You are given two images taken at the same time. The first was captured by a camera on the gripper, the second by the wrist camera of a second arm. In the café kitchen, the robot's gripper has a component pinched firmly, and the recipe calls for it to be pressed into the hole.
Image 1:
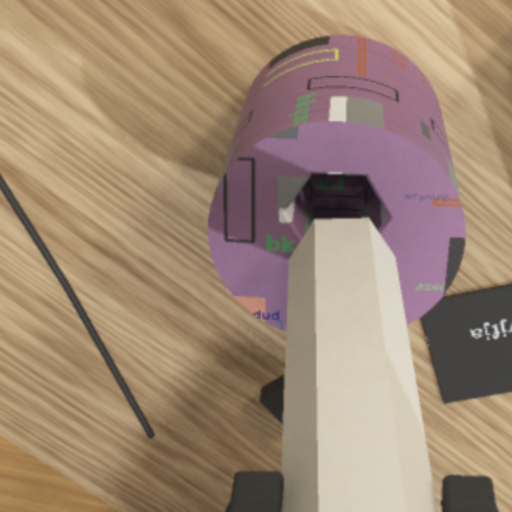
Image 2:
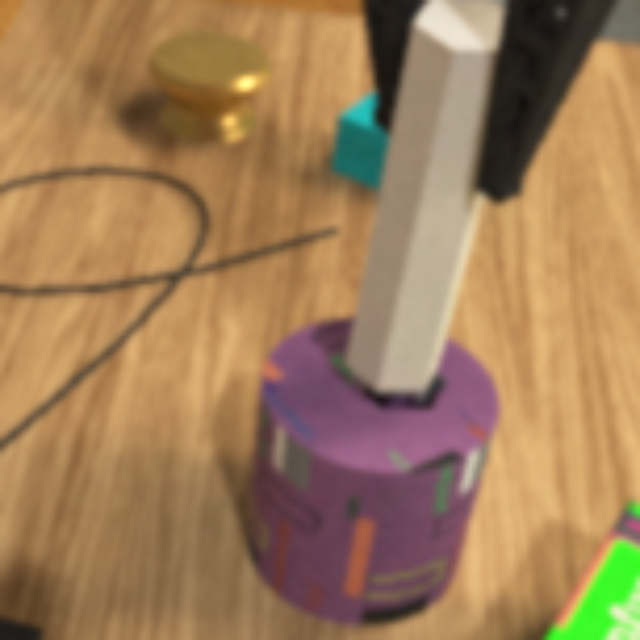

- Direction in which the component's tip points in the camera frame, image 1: [-0.02, -0.38, 0.93]
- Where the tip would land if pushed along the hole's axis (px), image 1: (342, 234)
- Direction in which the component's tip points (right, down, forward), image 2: [-0.08, 0.70, 0.71]
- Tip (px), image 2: (392, 362)
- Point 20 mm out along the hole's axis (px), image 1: (334, 269)
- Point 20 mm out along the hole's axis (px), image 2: (411, 315)

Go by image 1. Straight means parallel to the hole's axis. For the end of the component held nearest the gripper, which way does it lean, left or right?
right

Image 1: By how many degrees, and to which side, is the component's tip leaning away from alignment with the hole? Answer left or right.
3.5 degrees, left
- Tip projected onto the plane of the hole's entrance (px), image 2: (386, 391)

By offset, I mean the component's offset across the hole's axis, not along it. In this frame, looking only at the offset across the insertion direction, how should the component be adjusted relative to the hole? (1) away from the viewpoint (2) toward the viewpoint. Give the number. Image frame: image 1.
2
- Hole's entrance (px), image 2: (399, 381)

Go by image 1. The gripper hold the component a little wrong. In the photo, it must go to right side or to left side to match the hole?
Left side

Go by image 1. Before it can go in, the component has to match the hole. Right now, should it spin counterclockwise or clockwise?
clockwise

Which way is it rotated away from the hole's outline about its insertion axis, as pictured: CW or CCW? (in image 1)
CCW
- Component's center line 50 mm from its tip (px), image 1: (354, 449)
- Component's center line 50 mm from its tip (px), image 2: (434, 186)
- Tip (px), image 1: (342, 258)
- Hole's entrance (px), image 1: (337, 214)
